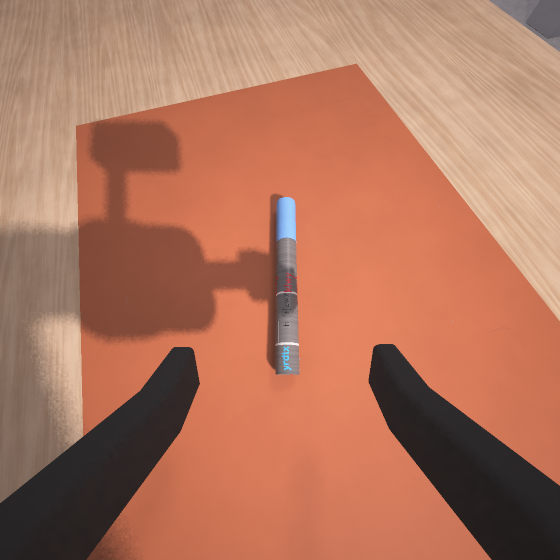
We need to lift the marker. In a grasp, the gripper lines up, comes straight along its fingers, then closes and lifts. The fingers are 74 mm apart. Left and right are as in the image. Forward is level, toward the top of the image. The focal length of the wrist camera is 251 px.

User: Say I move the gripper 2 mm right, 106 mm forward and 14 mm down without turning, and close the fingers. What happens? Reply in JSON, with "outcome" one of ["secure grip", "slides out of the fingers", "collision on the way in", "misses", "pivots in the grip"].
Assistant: {"outcome": "misses"}

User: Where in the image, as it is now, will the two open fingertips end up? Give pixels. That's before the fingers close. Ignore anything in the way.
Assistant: (227, 195) and (343, 192)
